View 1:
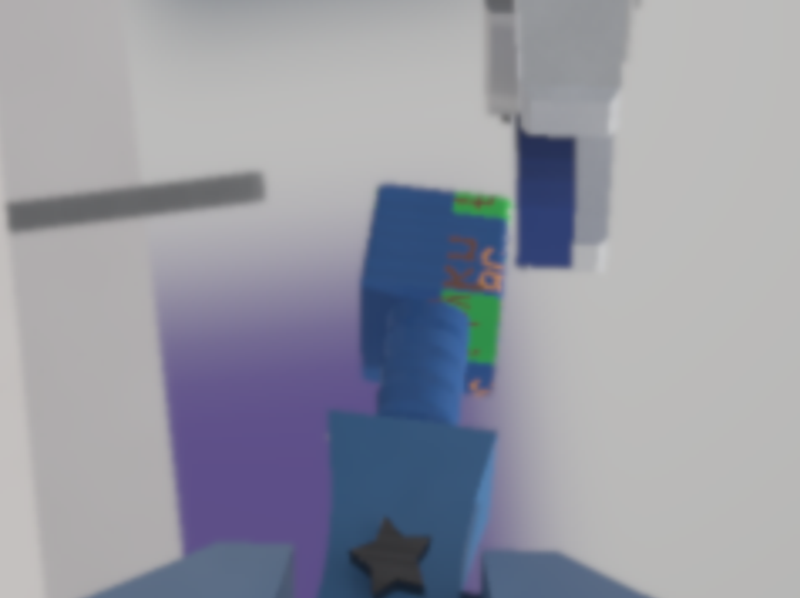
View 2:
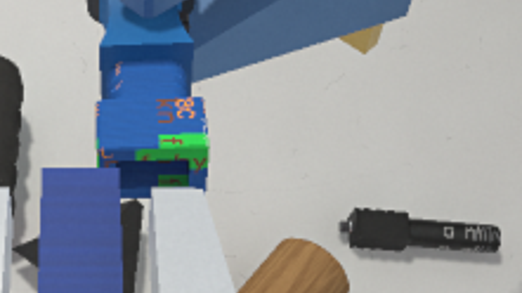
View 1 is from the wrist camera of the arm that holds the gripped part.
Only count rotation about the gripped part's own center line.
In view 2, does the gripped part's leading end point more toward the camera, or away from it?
toward
